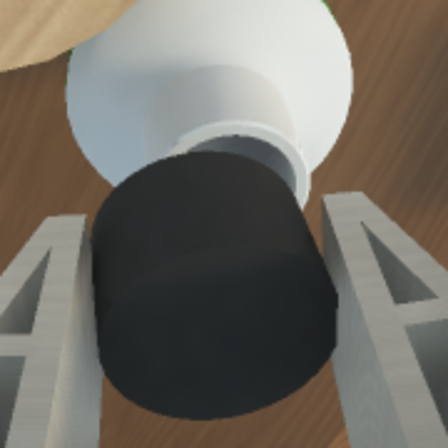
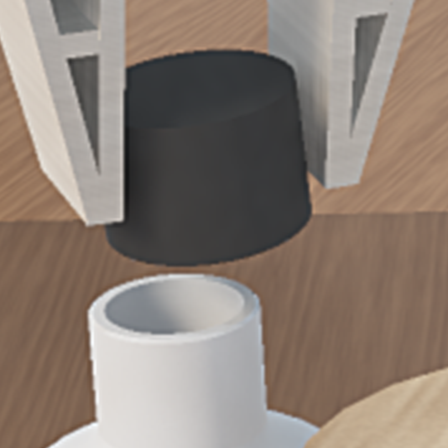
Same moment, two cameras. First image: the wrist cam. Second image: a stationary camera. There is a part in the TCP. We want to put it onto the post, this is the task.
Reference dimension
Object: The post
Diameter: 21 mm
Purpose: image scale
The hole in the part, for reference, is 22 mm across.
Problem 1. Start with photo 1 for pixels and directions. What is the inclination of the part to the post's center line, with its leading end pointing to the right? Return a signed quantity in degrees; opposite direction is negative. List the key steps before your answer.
Leading end at (197, 239)
10 mm back along its center line: (210, 292)
If it were straight, that would be at (204, 293)
The difference has a component of 6.1 px to the right
At about 9.25 px/mm, that's 6.1 / 9.25 = 0.7 mm
Its rear end leans asin(0.7 / 10) = 4° that way, so its leading end points to the left
Answer: -4
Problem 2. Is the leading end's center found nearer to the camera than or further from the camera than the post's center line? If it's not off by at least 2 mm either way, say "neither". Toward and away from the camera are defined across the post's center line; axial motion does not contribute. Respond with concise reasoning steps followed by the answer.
Photo 1: leading end at (197, 239), post at (230, 191)
Photo 2: leading end at (208, 223), post at (173, 306)
Let g be the gap along the axis, d the offset away from photo 1's camera, and s the offset to the right in photo 1
s ≈ -5.0 mm
In photo 1 it looks 4.9 mm out along the axis: 0.58 g + 0.81 d + 0.03 s = 4.9
In photo 2 it looks 9.7 mm out along the axis: 0.92 g + 0.36 d - 0.15 s = 9.7
Solving: g = 10.1 mm, d = -1.0 mm
Answer: neither
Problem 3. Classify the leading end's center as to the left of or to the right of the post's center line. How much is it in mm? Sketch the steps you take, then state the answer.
Leading end at (197, 239), post at (230, 191)
Gap along the axis ≈ 10.1 mm
Pushed straight on, it lands at (190, 191)
Its miss has a component of 38.9 px to the left
Scale that way ≈ 7.84 px/mm
Offset = 38.9 / 7.84 = 5.0 mm
Answer: 5.0 mm left
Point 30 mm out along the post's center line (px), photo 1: (263, 355)
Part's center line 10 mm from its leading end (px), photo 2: (198, 148)
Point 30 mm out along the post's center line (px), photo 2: (156, 75)
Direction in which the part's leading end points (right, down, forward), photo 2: [0.15, 0.90, 0.40]
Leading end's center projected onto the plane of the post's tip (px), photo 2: (214, 300)
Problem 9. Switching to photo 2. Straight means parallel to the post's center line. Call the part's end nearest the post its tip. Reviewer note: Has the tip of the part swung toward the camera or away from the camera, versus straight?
The tip has swung 2° away from the camera.
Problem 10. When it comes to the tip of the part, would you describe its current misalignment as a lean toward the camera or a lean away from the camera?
Away
